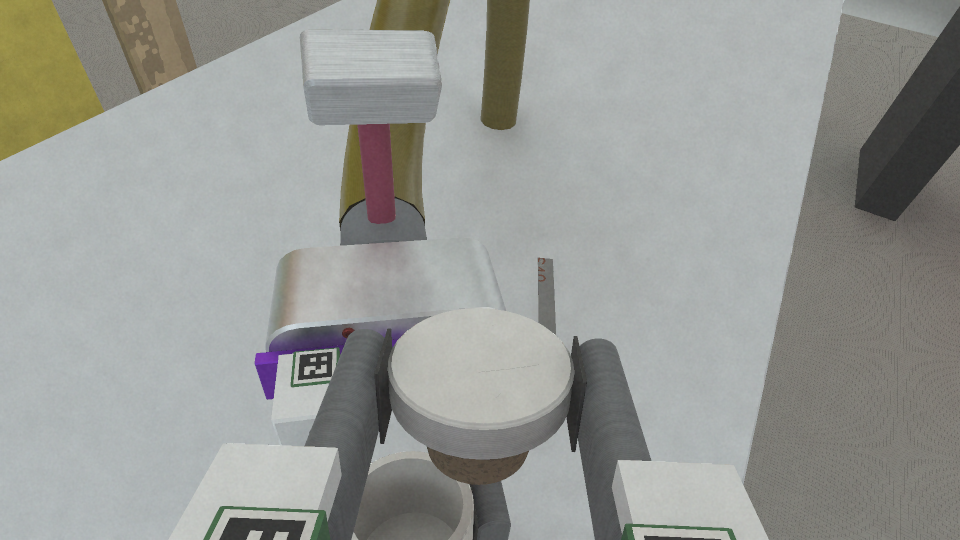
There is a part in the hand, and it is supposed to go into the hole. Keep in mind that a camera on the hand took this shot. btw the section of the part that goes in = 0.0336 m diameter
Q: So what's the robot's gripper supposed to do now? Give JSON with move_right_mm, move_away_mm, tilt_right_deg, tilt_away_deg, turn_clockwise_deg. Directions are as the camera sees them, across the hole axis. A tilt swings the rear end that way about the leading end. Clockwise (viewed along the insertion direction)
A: {"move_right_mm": -20.9, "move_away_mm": 0.0, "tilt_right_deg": 0, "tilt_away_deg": -2, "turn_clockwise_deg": 0}
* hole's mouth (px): [407, 504]
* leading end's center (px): [477, 442]
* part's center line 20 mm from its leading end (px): [480, 388]
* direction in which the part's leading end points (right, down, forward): [-0.03, 0.87, 0.49]
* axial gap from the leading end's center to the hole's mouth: 26 mm
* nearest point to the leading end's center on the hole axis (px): [402, 445]
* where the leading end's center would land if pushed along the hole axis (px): [475, 501]
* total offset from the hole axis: 21 mm
